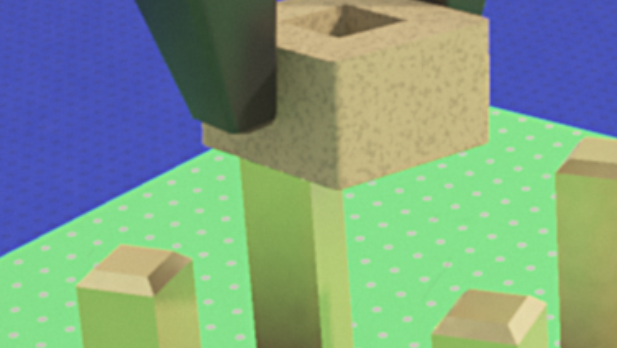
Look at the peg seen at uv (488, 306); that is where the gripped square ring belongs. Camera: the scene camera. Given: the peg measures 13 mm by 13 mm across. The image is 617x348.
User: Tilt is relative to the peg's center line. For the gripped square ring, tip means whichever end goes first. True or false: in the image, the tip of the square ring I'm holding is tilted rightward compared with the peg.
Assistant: False
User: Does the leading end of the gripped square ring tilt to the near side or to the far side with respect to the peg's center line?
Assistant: Near side
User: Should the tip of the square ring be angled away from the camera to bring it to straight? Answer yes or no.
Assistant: yes
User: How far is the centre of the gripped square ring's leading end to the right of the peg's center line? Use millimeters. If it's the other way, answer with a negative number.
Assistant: -19.4
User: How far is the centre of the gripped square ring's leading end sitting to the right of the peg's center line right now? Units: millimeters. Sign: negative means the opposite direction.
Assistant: -19.4
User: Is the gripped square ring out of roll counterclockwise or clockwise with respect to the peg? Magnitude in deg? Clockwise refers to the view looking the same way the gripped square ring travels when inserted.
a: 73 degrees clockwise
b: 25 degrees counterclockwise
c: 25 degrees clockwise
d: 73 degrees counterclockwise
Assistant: c
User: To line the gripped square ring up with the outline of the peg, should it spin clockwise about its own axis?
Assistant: No
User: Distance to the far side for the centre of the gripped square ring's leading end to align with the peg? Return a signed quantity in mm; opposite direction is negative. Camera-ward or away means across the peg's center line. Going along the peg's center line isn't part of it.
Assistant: -27.1
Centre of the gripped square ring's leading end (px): [346, 144]
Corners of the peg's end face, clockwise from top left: [469, 288], [528, 295], [508, 324], [448, 316]
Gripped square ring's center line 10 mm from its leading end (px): [344, 80]
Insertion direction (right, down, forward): [0.03, 0.92, 0.39]
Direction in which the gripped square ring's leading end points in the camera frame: [0.00, 0.95, 0.30]
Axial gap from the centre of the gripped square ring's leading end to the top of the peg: 14.5 mm
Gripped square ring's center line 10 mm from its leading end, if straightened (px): [342, 82]
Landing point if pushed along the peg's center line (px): [352, 231]
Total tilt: 6 degrees
